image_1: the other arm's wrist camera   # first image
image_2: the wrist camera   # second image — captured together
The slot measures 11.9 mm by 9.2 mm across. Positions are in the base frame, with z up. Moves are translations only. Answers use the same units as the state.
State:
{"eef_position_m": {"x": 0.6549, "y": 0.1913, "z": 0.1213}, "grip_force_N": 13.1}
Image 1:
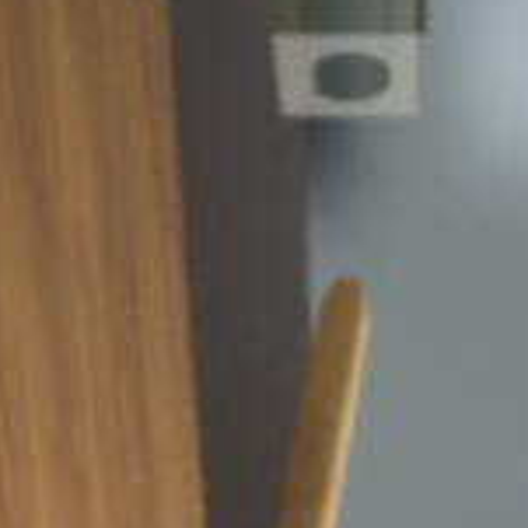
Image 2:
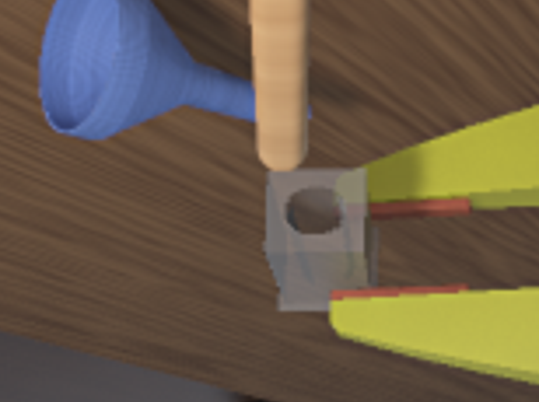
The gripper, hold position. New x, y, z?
{"x": 0.6549, "y": 0.1913, "z": 0.1213}
